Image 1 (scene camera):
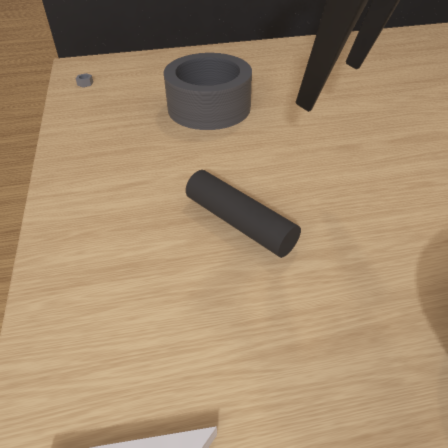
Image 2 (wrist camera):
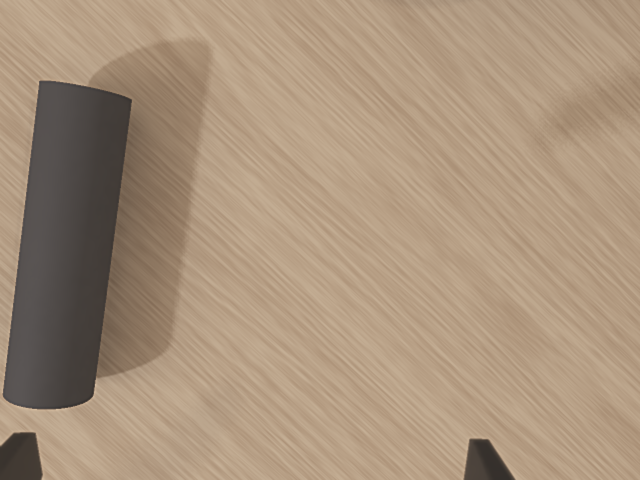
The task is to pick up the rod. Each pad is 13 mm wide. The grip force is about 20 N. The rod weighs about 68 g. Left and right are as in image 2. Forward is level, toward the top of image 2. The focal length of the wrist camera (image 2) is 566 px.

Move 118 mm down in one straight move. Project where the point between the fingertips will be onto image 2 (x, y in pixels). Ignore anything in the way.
(282, 321)

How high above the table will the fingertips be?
-9 mm

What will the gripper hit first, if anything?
The table

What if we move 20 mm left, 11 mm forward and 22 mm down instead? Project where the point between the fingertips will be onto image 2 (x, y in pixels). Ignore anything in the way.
(175, 366)

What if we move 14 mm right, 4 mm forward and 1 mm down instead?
(324, 434)

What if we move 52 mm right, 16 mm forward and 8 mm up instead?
(537, 388)
